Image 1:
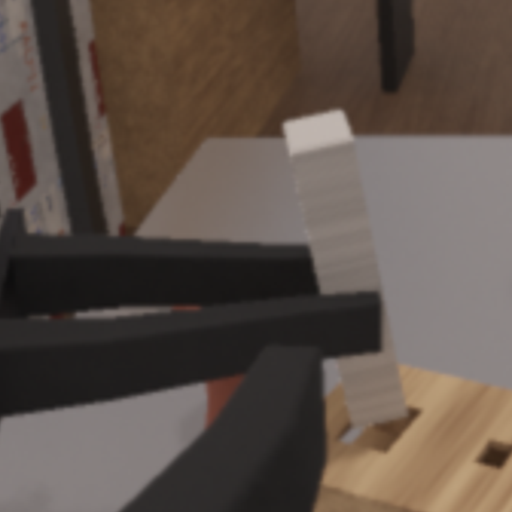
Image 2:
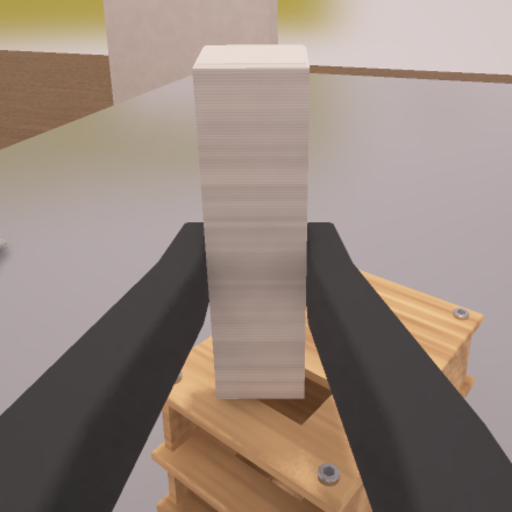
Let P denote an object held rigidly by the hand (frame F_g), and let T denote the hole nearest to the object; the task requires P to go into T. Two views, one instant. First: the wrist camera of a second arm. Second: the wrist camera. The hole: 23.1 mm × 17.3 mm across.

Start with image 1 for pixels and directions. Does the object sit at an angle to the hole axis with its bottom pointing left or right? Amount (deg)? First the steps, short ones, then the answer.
Bottom at (375, 403)
50 mm back along its center line: (342, 253)
If it were straight, that would be at (360, 250)
The difference has a component of 18.6 px left
At about 3.68 px/mm, that's 18.6 / 3.68 = 5.1 mm
Its top leans asin(5.1 / 50) = 6° that way, so its bottom points right
Answer: 6 degrees right
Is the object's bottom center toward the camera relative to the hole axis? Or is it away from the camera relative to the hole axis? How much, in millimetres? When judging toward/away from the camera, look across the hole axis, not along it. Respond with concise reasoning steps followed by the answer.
Image 1: bottom at (375, 403), hole at (379, 424)
Image 2: bottom at (261, 376), hole at (285, 385)
Let g be the gap along the axis, d the offset away from image 1's camera, and s the offset to the right in image 1
s ≈ -0.7 mm
In image 1 it looks 6.1 mm out along the axis: 0.82 g + 0.58 d = 6.1
In image 2 it looks -6.4 mm across the axis (right is positive): -1.0 d + 0.09 s = -6.4
Solving: g = 3.0 mm, d = 6.3 mm
Answer: 6.3 mm away
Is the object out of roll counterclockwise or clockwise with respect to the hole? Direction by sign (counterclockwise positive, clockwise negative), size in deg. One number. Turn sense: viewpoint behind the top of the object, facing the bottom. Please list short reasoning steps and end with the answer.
Across its bottom, its midline runs from (350, 409) to (399, 397)
Matched to the hole, that would run from (353, 399) to (396, 407)
So it's rolled about 38° counterclockwise
Answer: 38
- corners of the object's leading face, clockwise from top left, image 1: (346, 390), (393, 379), (405, 417), (355, 429)
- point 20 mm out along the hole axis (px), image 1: (373, 366)
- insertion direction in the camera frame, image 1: [0.03, 0.90, 0.43]
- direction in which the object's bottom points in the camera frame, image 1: [0.13, 0.88, 0.45]
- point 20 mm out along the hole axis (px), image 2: (285, 321)
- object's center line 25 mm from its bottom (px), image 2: (259, 300)
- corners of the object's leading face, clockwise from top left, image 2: (225, 356), (299, 355), (300, 398), (220, 398)
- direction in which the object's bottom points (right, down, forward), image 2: [0.01, 0.91, 0.42]
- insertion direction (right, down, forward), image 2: [0.00, 0.94, 0.33]
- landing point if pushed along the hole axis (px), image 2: (261, 385)
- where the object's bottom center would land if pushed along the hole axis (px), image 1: (375, 412)
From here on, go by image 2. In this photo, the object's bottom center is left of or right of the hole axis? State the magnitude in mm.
6.4 mm left
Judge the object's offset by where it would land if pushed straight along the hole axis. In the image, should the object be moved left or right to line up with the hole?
Right
